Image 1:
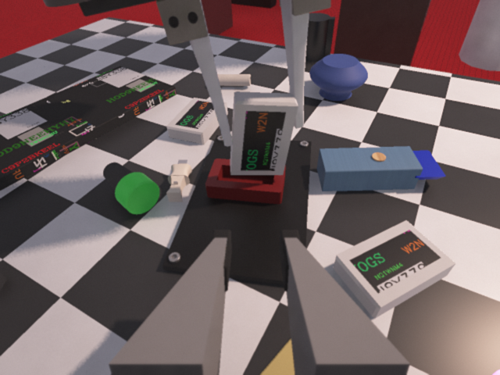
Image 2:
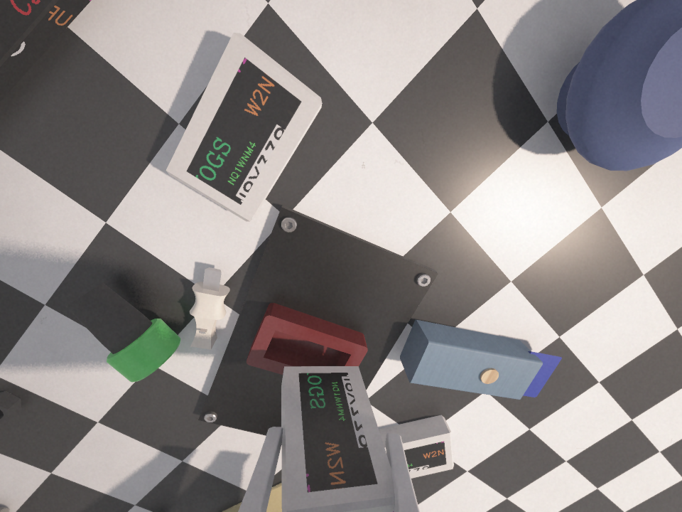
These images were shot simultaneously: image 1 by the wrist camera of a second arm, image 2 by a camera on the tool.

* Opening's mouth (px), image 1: (246, 174)
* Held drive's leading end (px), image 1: (256, 170)
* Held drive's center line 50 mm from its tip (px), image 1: (265, 101)
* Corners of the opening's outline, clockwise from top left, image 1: (221, 164), (275, 169), (272, 184), (216, 180)
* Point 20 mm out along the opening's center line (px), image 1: (245, 150)
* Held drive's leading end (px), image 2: (320, 373)
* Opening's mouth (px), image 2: (307, 356)
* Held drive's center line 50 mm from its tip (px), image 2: (341, 507)
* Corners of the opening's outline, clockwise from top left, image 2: (275, 330), (351, 354), (337, 379), (263, 357)
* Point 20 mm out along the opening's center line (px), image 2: (306, 390)
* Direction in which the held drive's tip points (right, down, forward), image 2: [-0.19, -0.42, 0.89]
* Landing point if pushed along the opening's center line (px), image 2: (319, 363)
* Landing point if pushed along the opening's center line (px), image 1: (256, 177)
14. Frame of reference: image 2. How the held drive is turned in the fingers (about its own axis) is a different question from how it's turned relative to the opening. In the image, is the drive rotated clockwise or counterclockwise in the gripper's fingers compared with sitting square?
clockwise
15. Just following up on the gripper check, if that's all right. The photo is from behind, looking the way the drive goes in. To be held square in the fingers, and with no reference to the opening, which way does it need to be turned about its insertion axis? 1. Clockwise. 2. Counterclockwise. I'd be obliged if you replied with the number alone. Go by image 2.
2
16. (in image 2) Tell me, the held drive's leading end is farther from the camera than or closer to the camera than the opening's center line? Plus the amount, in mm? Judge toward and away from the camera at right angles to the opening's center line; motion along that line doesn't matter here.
Farther, 4.7 mm
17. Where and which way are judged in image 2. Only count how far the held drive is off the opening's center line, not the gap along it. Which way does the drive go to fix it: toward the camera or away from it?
Toward the camera, 4.7 mm.
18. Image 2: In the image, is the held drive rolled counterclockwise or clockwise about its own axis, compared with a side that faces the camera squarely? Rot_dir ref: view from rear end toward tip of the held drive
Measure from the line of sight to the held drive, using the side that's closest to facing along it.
Clockwise
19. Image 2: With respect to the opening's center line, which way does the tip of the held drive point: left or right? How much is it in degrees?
Left, 6°
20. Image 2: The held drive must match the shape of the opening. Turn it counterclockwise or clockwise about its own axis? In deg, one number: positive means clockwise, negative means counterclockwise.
+14
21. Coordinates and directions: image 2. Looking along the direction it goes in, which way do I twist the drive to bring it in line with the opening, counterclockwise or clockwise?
Twist it 14° clockwise.
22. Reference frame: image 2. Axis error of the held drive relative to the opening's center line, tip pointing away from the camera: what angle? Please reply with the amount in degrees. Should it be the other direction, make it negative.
-4
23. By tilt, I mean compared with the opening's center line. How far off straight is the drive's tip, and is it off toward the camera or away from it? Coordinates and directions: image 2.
4°, toward the camera
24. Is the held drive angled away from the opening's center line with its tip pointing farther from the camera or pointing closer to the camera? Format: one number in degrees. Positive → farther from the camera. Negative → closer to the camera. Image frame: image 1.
+3
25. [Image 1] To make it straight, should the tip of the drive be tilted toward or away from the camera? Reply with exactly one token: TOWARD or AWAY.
TOWARD
